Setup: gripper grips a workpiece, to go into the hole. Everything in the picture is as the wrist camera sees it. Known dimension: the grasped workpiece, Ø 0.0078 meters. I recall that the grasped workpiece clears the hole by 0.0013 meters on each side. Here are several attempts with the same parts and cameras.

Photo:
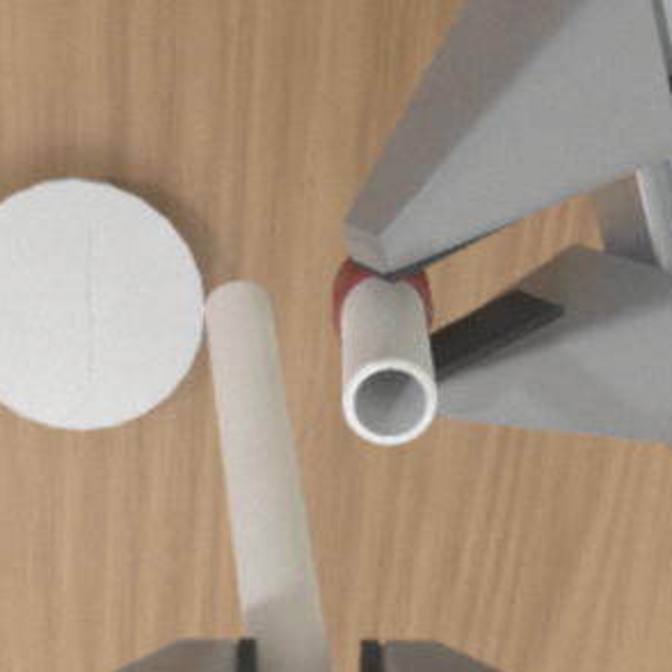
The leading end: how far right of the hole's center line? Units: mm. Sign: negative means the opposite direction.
-20
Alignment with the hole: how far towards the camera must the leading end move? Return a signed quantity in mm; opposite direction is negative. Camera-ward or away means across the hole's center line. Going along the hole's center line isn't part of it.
-21
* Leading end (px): (237, 307)
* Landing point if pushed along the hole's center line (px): (246, 253)

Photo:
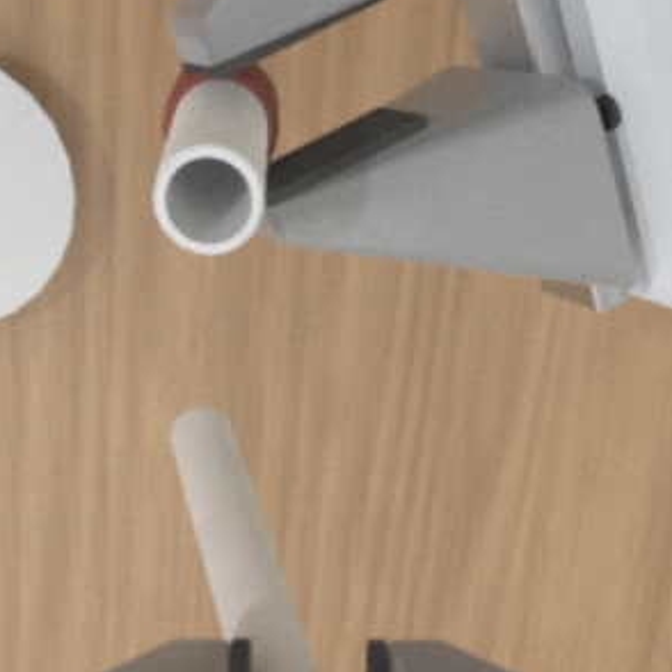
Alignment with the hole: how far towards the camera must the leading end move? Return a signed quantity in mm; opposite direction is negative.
28
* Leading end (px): (200, 435)
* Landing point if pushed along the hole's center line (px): (202, 423)

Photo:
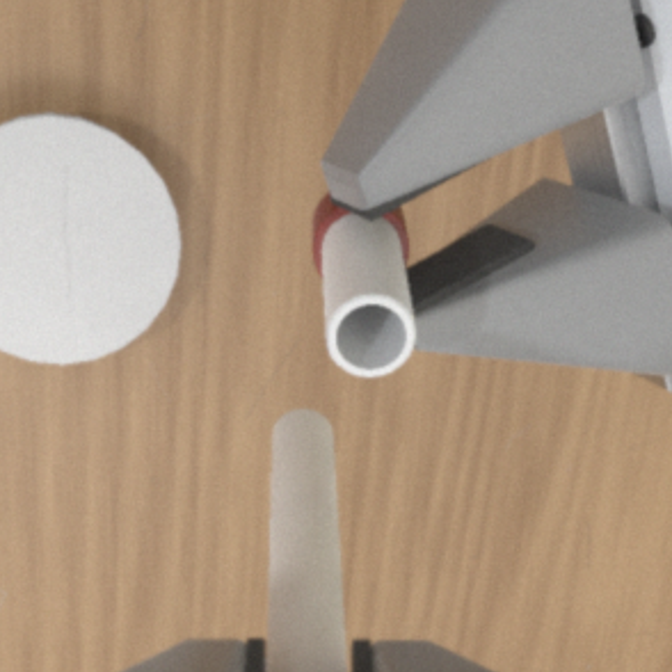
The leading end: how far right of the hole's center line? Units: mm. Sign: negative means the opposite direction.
-10
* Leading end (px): (302, 436)
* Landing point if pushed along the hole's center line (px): (301, 339)

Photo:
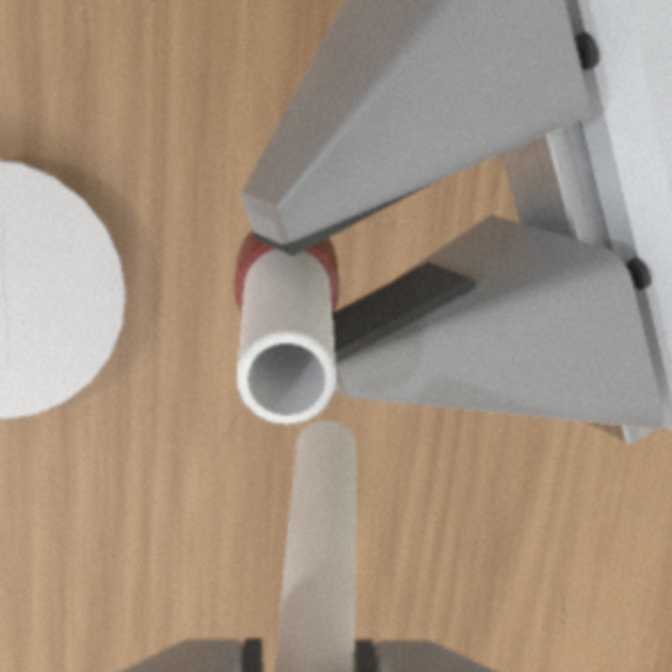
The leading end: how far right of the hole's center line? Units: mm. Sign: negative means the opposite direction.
5
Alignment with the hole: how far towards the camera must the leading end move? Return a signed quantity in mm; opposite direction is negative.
6
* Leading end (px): (326, 448)
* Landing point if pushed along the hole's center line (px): (325, 420)

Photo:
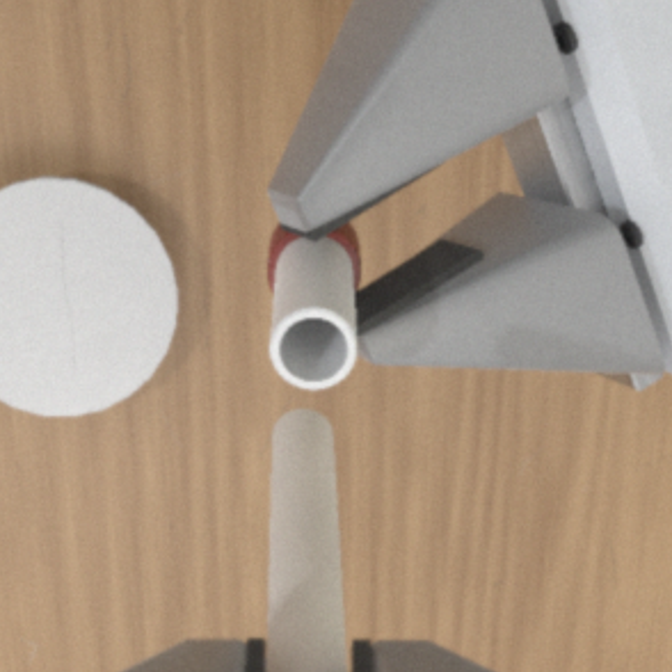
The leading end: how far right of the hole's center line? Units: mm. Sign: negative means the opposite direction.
-1
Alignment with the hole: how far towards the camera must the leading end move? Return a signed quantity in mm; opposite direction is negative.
-2
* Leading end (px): (302, 436)
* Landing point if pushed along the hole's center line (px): (304, 337)

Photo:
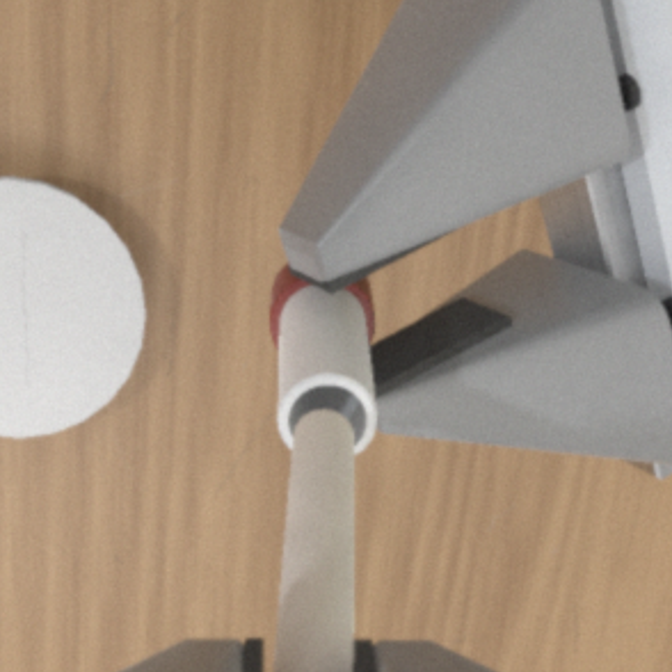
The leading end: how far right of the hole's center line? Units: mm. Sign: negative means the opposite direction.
-1
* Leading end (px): (323, 437)
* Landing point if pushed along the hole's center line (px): (322, 421)

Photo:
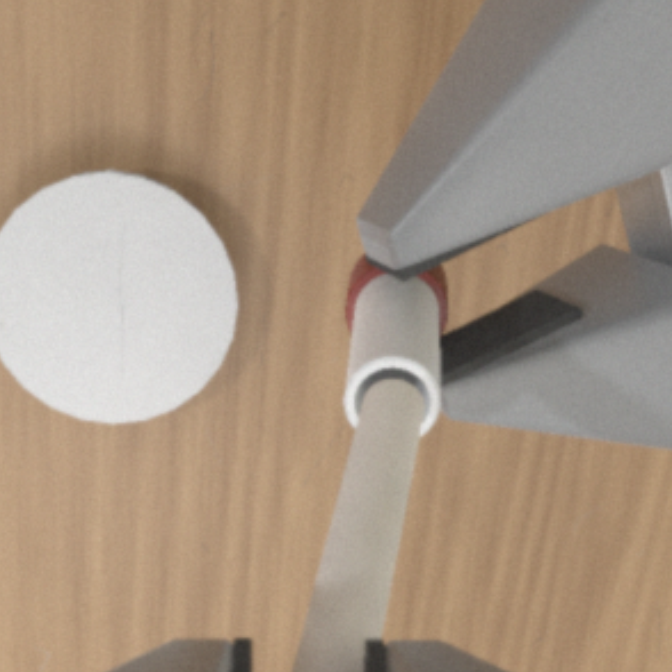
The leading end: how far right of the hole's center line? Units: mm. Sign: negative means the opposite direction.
0
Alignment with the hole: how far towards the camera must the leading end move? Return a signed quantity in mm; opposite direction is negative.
-5
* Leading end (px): (393, 406)
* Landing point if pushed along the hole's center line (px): (395, 367)

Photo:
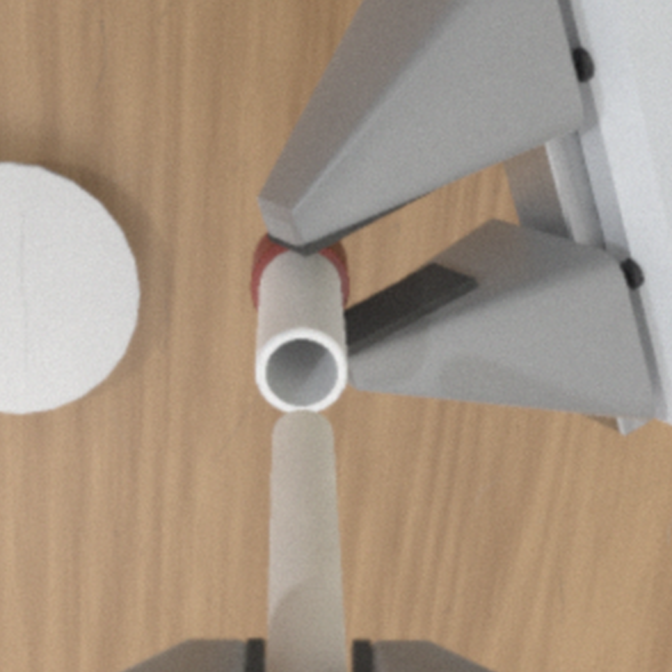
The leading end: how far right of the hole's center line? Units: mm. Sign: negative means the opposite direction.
0
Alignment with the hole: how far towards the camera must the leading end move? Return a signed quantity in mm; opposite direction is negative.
0
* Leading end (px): (302, 436)
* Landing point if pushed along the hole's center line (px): (301, 373)
